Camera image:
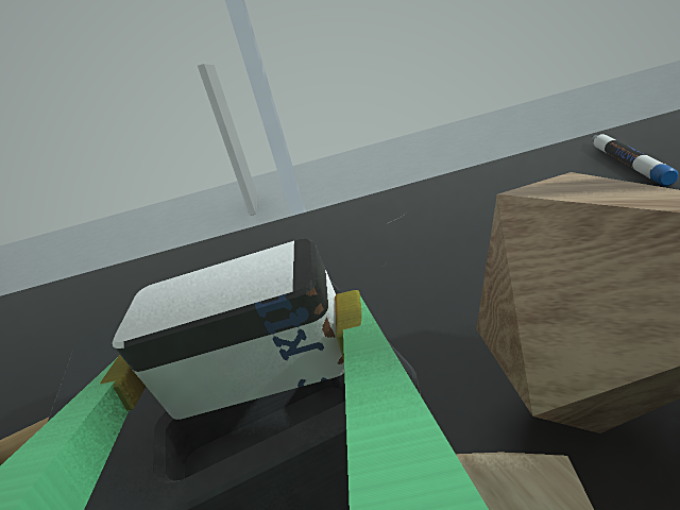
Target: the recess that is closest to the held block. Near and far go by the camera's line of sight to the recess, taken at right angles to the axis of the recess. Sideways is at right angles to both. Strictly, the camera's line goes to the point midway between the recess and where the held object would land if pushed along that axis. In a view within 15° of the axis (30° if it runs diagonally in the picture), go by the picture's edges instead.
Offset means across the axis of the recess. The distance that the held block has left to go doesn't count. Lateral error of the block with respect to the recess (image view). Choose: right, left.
Right
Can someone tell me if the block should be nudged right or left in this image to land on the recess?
It should be nudged left.
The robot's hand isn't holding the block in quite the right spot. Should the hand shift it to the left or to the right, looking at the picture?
It should shift it to the left.
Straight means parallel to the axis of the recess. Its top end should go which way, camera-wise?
Away from the camera.
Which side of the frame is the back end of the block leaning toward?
Left
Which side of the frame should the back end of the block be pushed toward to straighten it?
Right
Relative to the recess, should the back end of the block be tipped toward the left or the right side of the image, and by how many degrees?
Toward the right side, 7 degrees
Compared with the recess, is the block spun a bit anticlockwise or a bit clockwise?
clockwise
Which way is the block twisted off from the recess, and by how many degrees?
Clockwise, 20°
